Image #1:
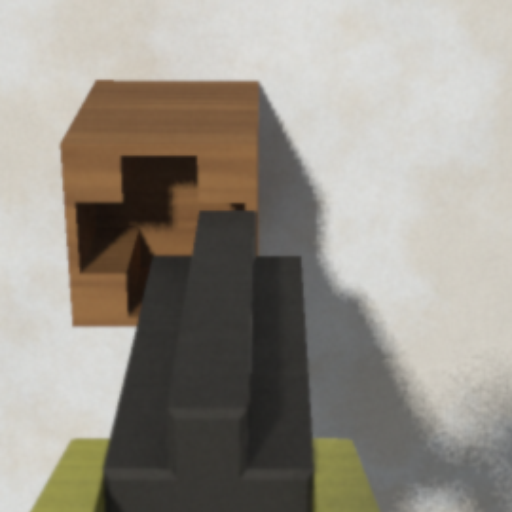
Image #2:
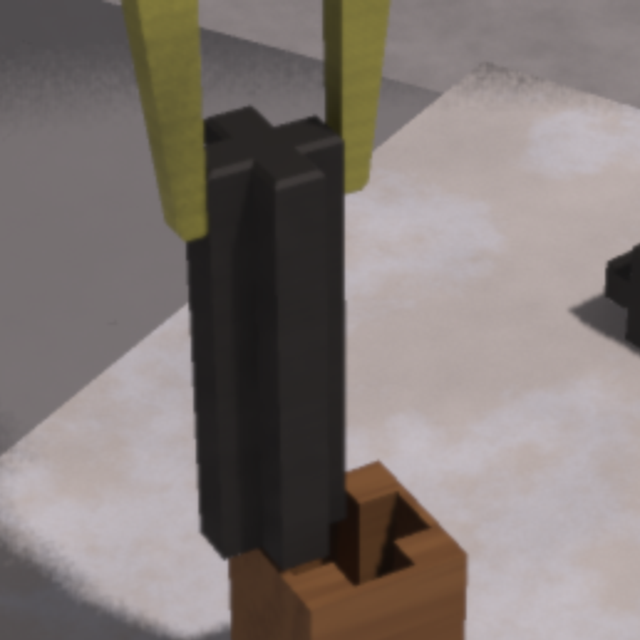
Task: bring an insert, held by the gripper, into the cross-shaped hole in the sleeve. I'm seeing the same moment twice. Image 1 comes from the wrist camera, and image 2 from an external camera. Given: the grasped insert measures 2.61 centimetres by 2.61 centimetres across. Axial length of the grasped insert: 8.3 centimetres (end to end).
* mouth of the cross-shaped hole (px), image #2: (346, 532)
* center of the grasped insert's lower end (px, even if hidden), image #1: (227, 279)
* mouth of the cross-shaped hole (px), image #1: (161, 238)
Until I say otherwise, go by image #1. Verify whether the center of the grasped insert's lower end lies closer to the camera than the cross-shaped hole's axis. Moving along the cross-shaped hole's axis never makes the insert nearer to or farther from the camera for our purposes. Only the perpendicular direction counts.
no
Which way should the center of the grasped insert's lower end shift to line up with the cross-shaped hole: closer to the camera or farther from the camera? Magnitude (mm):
closer, 5.4 mm
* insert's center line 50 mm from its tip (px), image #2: (267, 306)
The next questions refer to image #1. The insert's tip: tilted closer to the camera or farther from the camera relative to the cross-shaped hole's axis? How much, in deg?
0.0°
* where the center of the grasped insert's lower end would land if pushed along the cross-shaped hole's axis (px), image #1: (227, 279)
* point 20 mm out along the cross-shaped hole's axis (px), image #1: (152, 277)
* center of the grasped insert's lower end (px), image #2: (273, 529)
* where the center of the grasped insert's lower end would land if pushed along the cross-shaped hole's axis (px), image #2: (273, 529)
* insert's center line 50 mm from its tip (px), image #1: (218, 396)
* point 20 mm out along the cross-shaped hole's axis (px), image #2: (345, 447)
